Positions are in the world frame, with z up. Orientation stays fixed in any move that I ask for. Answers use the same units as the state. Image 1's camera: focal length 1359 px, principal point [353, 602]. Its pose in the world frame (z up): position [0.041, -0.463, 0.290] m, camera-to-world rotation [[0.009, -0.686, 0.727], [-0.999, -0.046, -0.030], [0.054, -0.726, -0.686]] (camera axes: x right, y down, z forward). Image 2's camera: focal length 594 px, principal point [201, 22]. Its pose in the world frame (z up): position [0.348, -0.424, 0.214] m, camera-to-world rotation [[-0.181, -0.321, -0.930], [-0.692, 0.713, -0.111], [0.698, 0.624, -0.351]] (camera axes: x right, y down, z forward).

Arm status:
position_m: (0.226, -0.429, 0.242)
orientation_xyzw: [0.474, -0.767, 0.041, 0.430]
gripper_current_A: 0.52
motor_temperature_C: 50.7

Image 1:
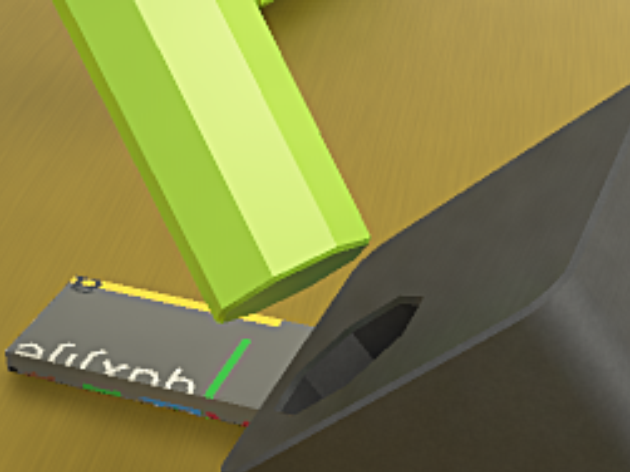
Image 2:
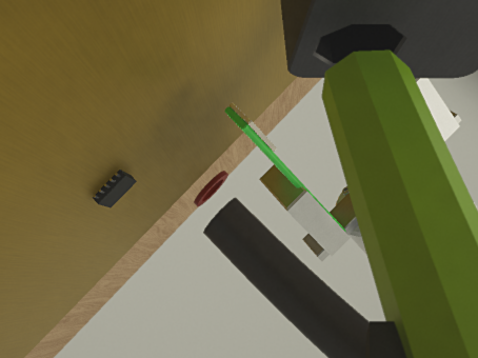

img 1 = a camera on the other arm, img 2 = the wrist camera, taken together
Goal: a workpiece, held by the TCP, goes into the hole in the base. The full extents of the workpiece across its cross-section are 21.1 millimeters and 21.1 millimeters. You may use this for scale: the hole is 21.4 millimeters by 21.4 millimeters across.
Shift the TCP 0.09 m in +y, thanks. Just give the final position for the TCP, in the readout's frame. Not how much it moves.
(0.226, -0.339, 0.242)

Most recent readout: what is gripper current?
0.52 A
